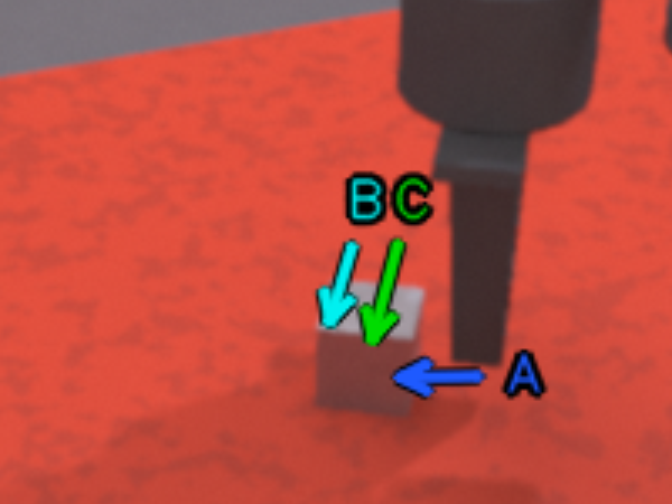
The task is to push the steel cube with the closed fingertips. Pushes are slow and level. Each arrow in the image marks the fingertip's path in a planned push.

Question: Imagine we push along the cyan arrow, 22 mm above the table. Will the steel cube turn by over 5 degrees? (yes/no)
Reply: yes
